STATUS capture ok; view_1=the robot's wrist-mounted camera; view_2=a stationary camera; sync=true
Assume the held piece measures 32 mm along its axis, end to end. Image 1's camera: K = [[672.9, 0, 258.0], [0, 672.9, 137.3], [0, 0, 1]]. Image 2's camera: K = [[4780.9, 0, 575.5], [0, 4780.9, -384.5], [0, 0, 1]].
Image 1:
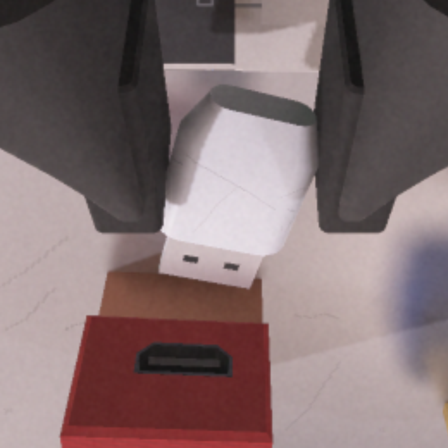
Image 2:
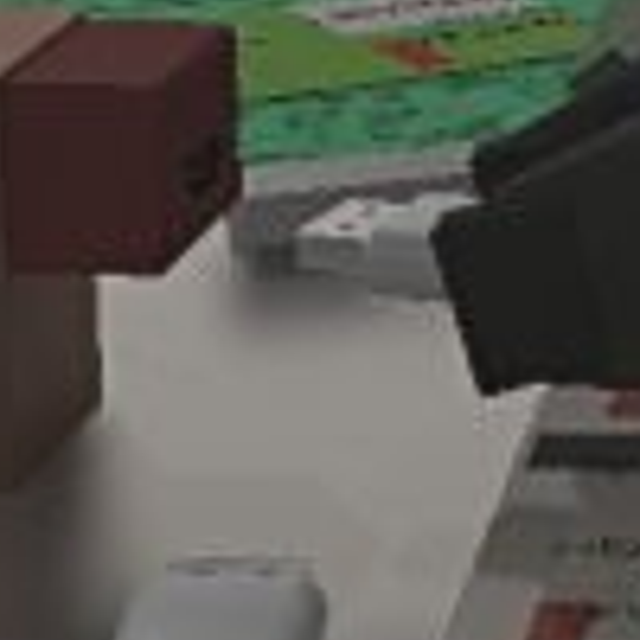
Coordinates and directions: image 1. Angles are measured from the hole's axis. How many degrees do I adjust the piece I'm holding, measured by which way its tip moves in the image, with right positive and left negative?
11°

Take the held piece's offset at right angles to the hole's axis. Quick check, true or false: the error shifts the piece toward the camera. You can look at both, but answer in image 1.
False

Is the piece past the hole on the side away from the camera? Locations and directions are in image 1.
Yes

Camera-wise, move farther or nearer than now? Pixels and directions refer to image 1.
Nearer

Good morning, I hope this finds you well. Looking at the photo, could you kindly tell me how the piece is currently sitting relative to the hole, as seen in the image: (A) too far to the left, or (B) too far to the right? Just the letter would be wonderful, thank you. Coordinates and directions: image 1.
B

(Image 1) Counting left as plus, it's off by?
-2 mm
